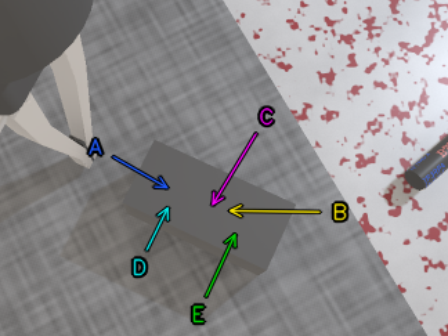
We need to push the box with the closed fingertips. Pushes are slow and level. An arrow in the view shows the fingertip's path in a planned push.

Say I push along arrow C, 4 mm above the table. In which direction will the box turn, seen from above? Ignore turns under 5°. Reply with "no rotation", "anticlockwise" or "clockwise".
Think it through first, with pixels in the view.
The push goes from (256, 133) to (212, 204).
In the view, it goes mostly down.
The center of mass is at (207, 209).
The push's line passes through the center of mass.
Pushing down, through the center of mass, slides it with almost no turn.
Answer: no rotation
